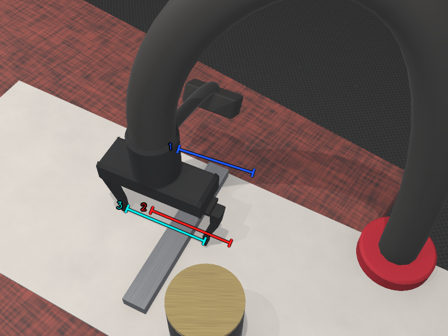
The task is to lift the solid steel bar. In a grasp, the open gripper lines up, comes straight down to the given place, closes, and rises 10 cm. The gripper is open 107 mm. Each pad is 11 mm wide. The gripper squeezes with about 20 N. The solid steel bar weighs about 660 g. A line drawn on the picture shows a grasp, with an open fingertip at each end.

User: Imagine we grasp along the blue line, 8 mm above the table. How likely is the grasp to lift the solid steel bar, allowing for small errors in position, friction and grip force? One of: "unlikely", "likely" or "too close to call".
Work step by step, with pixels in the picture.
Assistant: Open fingertips: (178, 149) and (253, 172)
Way in: clear.
Between the pads: nothing. They close 3 mm to the side of it.
Answer: unlikely
